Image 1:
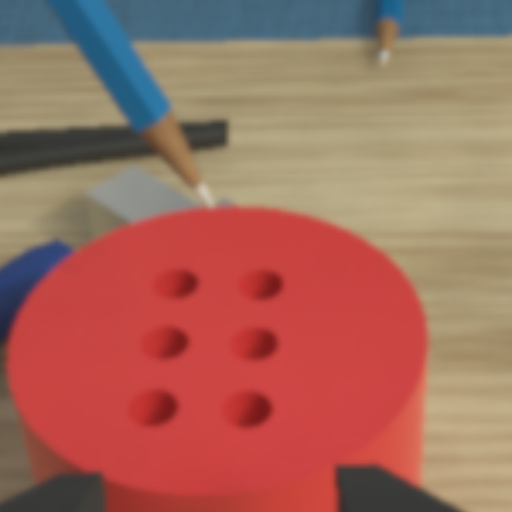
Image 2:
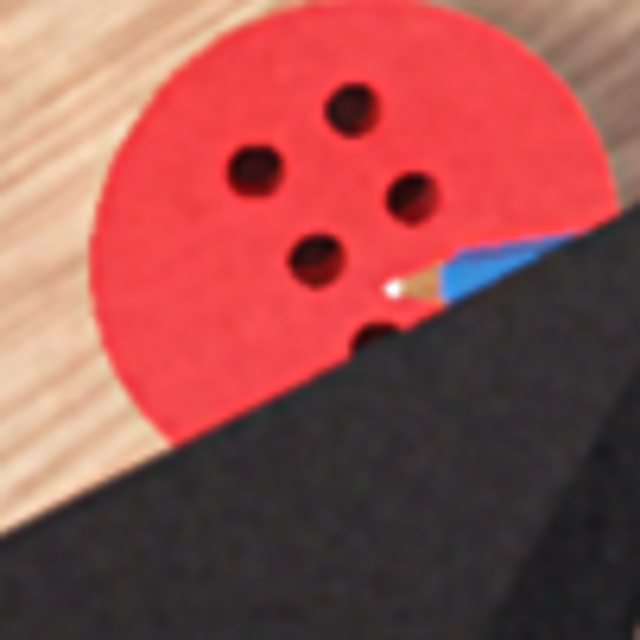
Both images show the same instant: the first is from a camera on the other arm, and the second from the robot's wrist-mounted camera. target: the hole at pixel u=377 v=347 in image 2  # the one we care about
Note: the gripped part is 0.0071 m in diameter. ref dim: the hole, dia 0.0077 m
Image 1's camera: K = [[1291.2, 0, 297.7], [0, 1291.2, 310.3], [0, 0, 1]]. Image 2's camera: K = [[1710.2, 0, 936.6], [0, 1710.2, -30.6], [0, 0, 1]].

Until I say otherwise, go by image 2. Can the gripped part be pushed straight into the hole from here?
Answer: Not yet. Tilt the gripped part's tail end 24° left and 10° toward the bottom of the picture, pivoting on its leading end. Shift the gripped part 1.0 mm right and 11.6 mm toward the bottom of the picture. Then push it straight in.
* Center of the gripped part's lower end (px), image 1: [211, 206]
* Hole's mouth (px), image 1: [260, 284]
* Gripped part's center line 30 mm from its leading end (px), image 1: [99, 38]
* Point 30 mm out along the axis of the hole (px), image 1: [250, 133]
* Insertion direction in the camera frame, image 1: [0.03, 0.74, 0.67]
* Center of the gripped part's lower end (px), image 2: [387, 289]
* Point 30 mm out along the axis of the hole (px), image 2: [400, 397]
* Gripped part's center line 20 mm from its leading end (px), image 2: [480, 277]
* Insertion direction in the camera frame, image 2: [-0.39, 0.01, 0.92]
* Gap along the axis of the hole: 24.1 mm
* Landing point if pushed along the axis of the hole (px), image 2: [370, 260]
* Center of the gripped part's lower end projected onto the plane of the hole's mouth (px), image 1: [222, 326]
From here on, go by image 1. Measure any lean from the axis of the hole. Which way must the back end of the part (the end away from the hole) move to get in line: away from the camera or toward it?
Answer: Toward it
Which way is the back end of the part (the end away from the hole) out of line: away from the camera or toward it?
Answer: Away from the camera
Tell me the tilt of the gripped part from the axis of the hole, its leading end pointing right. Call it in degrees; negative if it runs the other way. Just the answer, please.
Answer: 26
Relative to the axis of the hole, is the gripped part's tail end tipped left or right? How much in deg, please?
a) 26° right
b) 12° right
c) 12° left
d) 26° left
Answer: d
